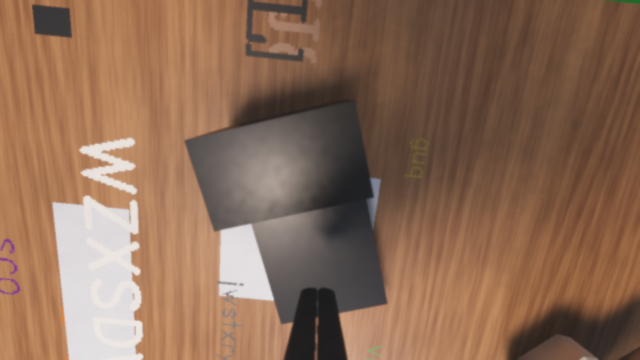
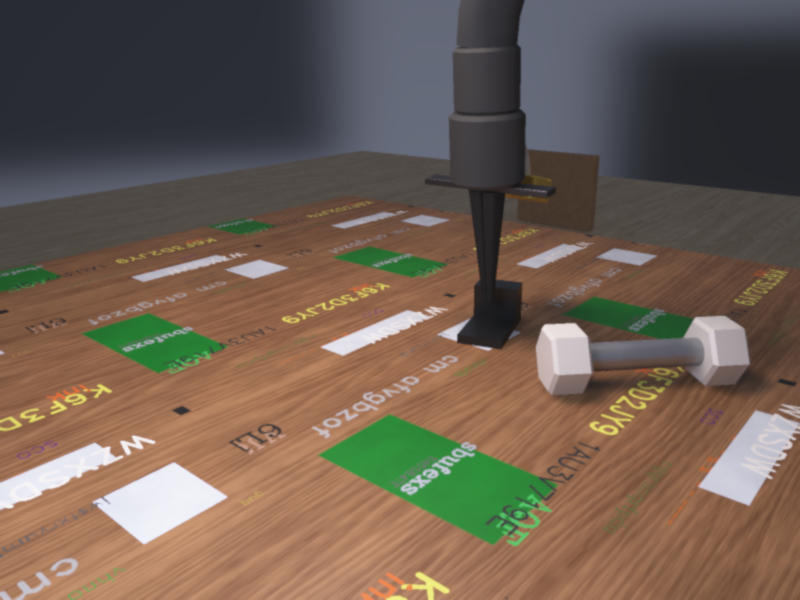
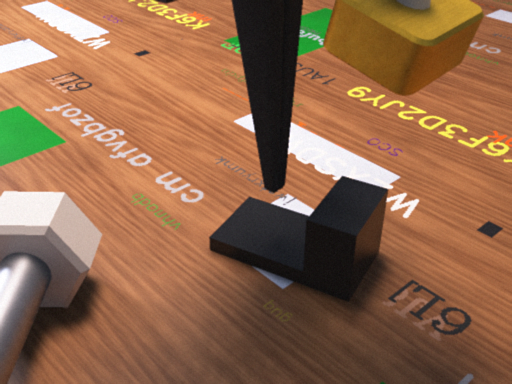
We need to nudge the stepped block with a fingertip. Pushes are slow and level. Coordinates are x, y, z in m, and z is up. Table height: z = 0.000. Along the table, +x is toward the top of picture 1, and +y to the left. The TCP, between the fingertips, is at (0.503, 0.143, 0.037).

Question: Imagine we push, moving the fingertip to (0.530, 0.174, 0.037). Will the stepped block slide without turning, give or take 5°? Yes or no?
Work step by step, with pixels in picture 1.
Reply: The push goes from (317, 295) to (208, 212).
In picture 1, it goes mostly left.
The center of mass is at (300, 189). Projected to the push's height, it's at (294, 211).
The push's line passes below the center of mass.
Pushing left, below the center of mass, turns it clockwise.
Answer: No

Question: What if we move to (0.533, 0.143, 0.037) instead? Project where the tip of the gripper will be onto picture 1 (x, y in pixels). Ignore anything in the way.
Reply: (317, 200)

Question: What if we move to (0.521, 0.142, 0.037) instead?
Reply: (321, 242)

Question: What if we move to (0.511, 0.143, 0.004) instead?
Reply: (319, 229)

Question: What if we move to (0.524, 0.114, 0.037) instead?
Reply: (421, 230)

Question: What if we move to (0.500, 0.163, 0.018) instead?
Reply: (264, 272)
